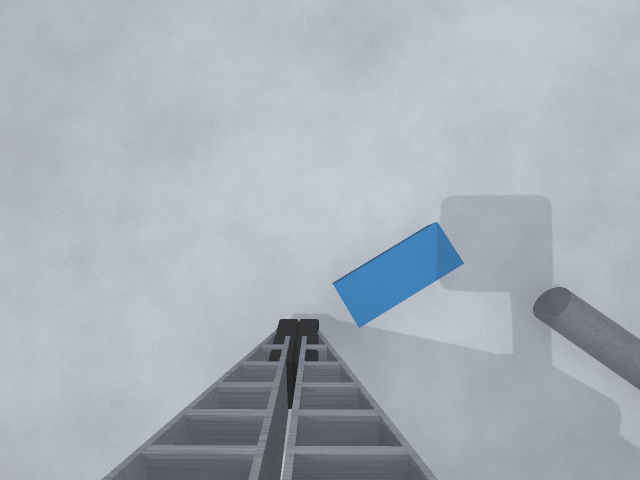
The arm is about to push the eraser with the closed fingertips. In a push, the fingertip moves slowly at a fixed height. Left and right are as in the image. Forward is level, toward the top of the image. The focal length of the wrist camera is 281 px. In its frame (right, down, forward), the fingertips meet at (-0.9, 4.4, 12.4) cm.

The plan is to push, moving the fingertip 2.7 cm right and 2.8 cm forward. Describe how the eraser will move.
It slides, and turns clockwise by about 20° (seen from above).

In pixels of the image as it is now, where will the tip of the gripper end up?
(360, 275)

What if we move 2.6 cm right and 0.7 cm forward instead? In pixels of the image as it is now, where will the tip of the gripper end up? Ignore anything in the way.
(359, 323)
